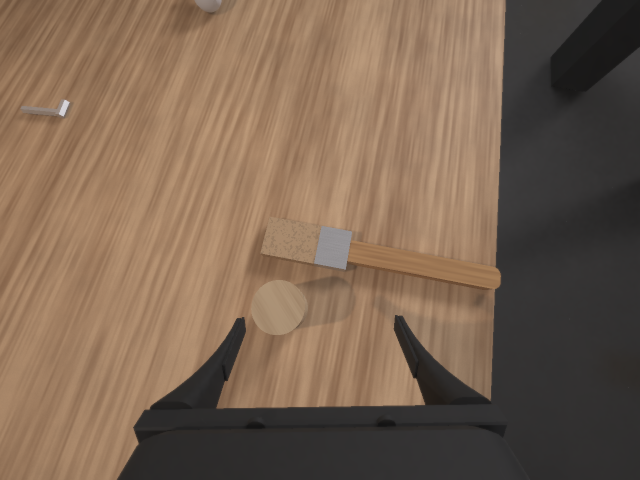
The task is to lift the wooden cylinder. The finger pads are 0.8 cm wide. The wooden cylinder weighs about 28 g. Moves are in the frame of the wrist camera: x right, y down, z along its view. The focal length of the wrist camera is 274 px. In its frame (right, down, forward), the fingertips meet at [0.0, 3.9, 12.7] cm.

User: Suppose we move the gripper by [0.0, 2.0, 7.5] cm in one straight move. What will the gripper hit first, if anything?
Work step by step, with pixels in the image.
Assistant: Path of the gripper's tip: [319, 323] to [319, 319]
Height above the table: 9.9 cm to 2.1 cm
After 4.9 cm, a finger hits the wooden cylinder at [265, 326].
Answer: The wooden cylinder
